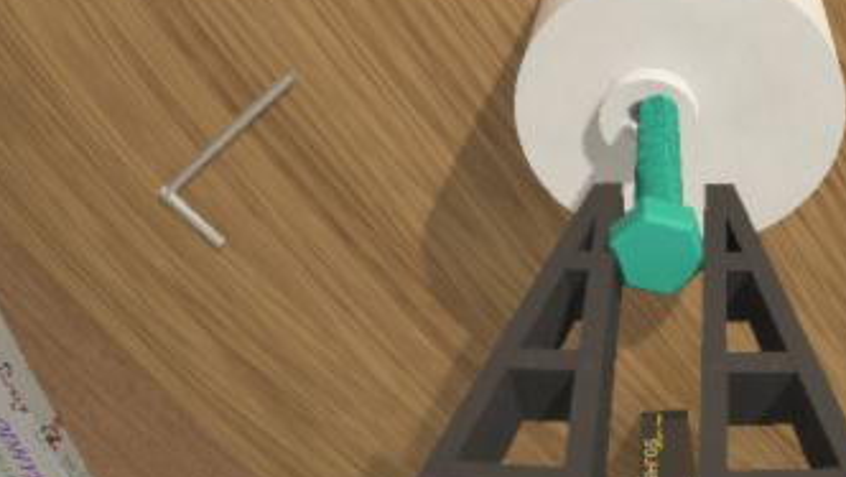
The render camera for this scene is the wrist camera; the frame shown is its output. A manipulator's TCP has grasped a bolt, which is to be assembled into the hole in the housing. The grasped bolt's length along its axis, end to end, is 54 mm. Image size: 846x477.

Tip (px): (658, 112)
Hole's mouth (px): (648, 122)
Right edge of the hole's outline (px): (669, 123)
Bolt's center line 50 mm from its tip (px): (658, 242)
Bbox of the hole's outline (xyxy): [627, 104, 669, 139]
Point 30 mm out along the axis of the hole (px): (642, 214)
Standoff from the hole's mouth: 4.6 mm
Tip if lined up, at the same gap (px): (647, 134)
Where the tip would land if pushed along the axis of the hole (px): (659, 100)

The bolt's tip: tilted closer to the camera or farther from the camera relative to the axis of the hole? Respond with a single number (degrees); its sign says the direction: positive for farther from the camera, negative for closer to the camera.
10

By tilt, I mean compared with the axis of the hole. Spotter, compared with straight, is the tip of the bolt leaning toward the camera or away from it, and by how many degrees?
Away from the camera, 10°

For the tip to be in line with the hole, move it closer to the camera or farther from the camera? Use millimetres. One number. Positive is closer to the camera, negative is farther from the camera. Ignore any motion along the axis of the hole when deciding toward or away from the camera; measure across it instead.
-5.3

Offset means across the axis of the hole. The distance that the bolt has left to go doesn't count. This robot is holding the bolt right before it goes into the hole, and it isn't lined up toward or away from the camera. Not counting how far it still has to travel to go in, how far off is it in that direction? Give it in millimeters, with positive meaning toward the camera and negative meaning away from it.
+5.3 mm

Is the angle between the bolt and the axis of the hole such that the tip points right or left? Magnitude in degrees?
Left, 1°
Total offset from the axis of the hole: 5.6 mm
